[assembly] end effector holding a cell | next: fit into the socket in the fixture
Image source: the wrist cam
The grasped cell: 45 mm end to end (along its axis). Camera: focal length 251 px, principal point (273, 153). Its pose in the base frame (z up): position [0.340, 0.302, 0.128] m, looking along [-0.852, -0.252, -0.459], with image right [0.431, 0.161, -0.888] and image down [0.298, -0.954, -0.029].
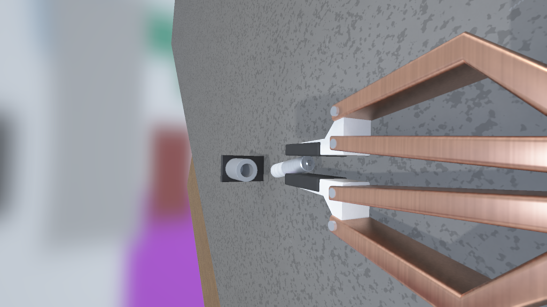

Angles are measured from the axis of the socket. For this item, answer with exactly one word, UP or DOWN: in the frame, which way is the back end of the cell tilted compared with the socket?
UP

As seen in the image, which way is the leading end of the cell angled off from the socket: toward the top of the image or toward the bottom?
bottom

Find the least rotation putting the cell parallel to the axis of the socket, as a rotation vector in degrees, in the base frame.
[-1, 2, -9]

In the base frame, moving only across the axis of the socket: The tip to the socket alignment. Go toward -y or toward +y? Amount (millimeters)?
-y, 1.1 mm

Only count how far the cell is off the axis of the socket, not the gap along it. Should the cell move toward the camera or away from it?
toward

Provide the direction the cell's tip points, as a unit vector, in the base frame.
[-0.89, -0.45, -0.03]

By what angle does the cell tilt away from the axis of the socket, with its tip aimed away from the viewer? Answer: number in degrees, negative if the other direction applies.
3

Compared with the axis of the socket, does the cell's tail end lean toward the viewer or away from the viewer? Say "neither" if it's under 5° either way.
neither

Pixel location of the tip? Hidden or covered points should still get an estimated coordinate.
(276, 170)

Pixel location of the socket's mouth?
(246, 170)

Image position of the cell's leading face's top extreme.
(277, 164)

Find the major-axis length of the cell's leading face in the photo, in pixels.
13 px

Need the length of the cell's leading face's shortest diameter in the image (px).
11 px

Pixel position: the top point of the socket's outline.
(247, 163)

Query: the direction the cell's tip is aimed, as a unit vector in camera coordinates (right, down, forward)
[-0.43, 0.17, 0.89]

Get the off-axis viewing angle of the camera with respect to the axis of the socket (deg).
22°

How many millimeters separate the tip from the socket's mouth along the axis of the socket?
27.2 mm

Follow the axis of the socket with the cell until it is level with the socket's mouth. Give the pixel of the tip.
(261, 169)

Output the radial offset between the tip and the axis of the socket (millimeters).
14.0 mm
